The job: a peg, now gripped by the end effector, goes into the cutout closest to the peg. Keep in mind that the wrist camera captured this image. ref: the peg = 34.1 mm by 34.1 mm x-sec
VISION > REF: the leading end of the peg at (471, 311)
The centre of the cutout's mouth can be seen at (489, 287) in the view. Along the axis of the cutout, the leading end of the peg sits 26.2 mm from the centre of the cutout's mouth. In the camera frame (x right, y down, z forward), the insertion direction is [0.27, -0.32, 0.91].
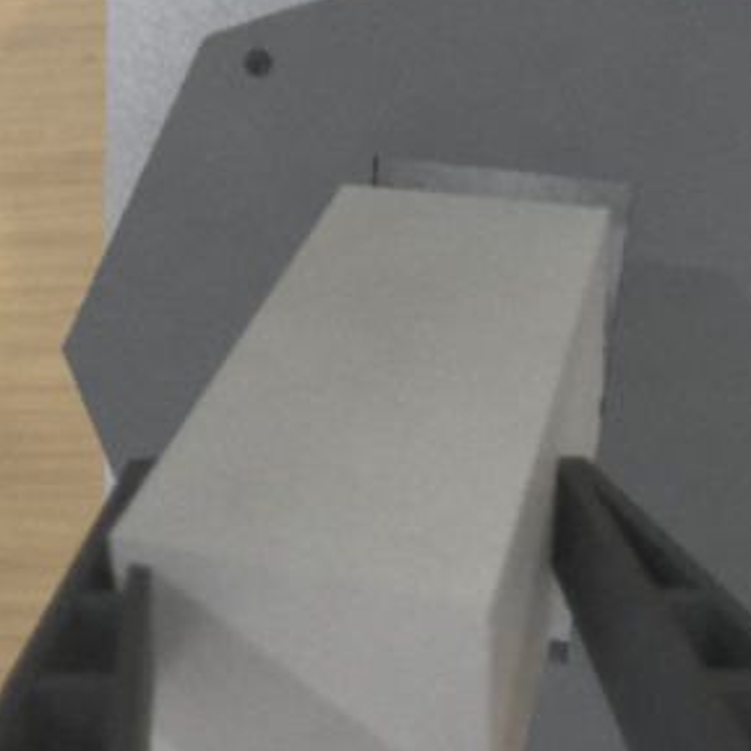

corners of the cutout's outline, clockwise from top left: (373, 156), (634, 184), (602, 417), (357, 381)
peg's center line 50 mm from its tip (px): (371, 548)
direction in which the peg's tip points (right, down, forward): [0.37, -0.43, 0.82]
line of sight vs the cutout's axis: 23°
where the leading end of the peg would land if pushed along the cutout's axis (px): (486, 241)
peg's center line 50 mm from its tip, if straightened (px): (430, 505)
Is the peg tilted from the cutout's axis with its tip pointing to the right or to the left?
right
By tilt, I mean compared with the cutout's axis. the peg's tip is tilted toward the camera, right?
yes
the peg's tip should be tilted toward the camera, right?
no
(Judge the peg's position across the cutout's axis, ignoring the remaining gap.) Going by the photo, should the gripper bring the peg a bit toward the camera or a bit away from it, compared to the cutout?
A bit away from the camera, 7 mm.
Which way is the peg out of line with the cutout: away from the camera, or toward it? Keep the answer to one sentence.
It is out of line toward the camera.
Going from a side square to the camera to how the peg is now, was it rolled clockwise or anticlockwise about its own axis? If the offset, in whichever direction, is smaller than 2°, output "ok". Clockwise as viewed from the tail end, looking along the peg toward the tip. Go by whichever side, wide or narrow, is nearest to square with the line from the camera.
anticlockwise
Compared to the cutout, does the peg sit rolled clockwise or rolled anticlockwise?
anticlockwise
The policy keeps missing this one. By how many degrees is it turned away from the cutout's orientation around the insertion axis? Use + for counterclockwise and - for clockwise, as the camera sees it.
4°
